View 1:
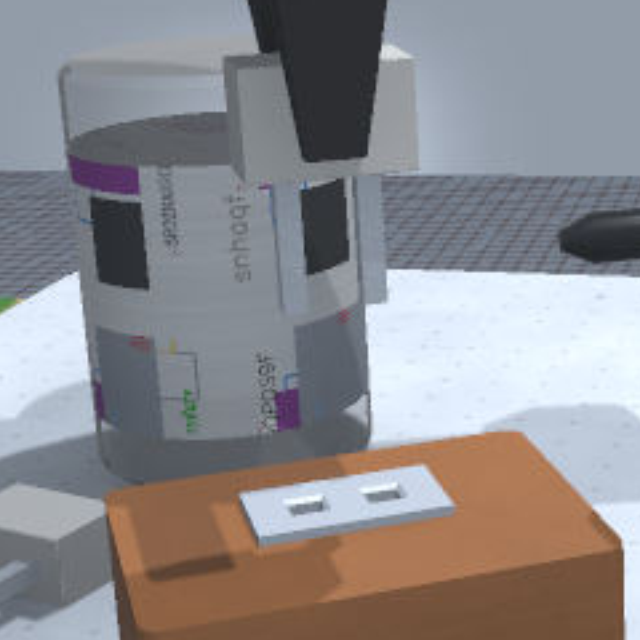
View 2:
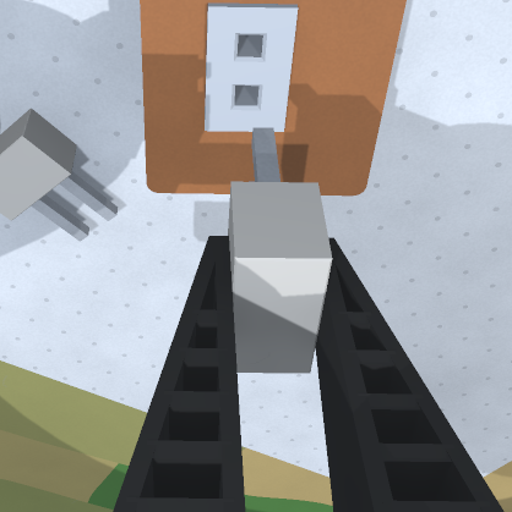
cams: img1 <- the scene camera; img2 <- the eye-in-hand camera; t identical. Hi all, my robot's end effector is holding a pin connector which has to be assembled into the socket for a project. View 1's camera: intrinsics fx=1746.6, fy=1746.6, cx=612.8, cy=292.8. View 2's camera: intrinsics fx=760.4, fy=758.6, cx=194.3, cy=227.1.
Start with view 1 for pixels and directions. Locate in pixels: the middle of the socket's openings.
[345, 498]

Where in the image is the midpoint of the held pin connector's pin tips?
[334, 305]

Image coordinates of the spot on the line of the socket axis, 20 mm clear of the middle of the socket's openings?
[337, 376]

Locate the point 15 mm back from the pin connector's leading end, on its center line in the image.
[327, 207]

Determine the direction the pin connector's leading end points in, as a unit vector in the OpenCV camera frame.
[0.02, 0.96, 0.29]

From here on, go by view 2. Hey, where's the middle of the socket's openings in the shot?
[248, 73]

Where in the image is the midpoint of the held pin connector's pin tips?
[260, 163]

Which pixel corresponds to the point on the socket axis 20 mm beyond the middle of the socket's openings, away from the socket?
[253, 127]

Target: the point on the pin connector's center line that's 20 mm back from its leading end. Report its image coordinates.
[267, 239]

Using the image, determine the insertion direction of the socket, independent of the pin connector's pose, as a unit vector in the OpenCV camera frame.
[0.00, -0.67, 0.74]

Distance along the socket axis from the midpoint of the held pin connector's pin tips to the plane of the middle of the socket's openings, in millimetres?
31.4 mm

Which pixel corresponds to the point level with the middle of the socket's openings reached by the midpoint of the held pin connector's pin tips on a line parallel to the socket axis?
[251, 72]

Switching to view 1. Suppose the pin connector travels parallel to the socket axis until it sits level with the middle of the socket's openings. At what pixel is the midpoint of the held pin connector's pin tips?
[347, 500]

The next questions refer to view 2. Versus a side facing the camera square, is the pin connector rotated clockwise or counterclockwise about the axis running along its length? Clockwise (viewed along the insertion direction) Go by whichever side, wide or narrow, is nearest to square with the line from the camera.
clockwise

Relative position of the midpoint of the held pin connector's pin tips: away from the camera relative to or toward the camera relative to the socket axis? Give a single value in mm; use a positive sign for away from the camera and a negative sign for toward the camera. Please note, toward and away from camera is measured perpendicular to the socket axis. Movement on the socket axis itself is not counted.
-0.1

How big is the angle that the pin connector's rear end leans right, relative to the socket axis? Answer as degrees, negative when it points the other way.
+0.1

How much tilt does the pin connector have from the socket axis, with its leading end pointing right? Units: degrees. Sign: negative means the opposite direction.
-0.1

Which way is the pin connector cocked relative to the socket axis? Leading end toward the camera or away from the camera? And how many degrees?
0.0 deg

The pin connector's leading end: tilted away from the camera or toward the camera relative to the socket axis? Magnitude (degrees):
0.0 deg

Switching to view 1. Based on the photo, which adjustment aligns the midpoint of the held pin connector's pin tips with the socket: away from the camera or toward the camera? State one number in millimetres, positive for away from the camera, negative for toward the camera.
+0.6

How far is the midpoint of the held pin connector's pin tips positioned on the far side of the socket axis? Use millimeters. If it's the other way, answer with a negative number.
-0.6
